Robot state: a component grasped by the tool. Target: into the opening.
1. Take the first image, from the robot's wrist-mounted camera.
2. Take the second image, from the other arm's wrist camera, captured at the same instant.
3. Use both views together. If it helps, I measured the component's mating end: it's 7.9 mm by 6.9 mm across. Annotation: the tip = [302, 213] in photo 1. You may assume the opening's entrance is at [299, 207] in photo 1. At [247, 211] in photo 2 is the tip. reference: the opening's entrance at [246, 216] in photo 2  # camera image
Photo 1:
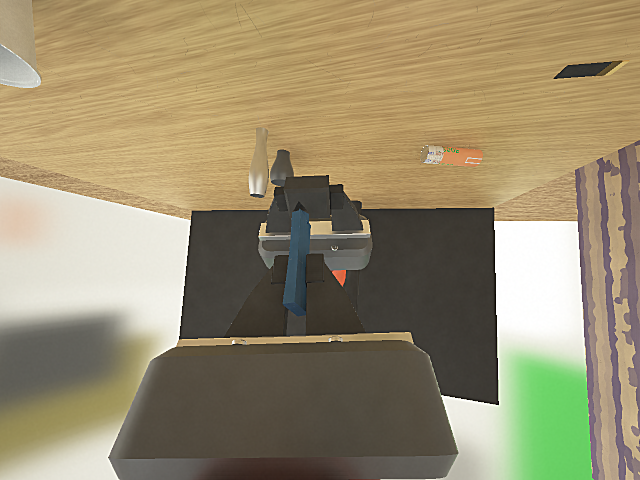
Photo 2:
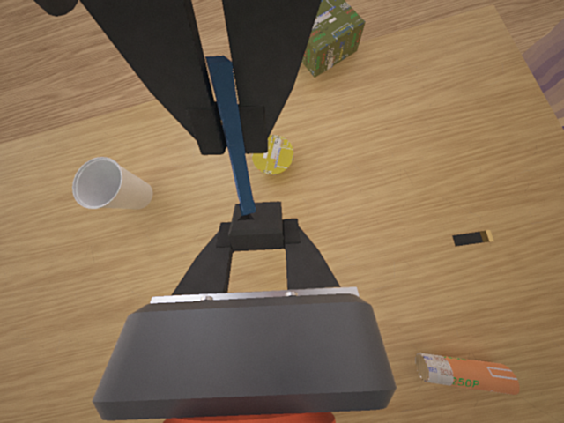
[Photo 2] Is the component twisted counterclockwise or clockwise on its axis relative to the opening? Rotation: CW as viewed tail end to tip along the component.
counterclockwise

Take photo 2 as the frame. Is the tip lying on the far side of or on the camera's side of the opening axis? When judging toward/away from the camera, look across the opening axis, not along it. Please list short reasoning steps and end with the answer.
Photo 2: tip at [247, 211], opening at [246, 216]
Photo 1: tip at [302, 213], opening at [299, 207]
Let g be the gap along the axis, d the offset away from photo 2's camera, and s the offset to the right in photo 2
s ≈ 1.5 mm
In photo 2 it looks 2.5 mm out along the axis: 0.73 g + 0.68 d - 0.01 s = 2.5
In photo 1 it looks 3.3 mm out along the axis: 0.65 g - 0.67 d - 0.36 s = 3.3
Solving: g = 4.6 mm, d = -1.3 mm
Answer: camera's side

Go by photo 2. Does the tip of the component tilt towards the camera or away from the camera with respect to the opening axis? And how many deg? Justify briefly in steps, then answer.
If it were straight, the component would be seen about 48° from end-on
It's seen about 46° from end-on
Its tail end leans 48 - 46 = 2° towards the camera, so its tip points away from the camera
Answer: away, 2°

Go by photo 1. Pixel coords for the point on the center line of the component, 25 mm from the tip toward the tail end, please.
[300, 242]

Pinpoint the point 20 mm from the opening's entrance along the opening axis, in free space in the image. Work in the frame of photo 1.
[297, 229]

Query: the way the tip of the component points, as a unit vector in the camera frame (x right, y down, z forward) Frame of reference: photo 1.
[-0.01, -0.76, 0.65]

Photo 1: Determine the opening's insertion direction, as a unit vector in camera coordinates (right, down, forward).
[0.02, -0.74, 0.67]

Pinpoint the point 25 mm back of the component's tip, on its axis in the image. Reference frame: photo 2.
[240, 171]

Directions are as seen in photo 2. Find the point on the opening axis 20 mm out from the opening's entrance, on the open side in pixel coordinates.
[239, 187]

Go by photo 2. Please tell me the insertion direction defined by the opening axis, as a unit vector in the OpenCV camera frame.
[0.05, 0.73, 0.69]

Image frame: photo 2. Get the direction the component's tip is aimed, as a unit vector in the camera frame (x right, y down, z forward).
[0.02, 0.71, 0.70]

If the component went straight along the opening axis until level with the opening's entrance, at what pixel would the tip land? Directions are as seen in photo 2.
[249, 217]

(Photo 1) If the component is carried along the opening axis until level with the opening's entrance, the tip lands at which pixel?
[302, 208]
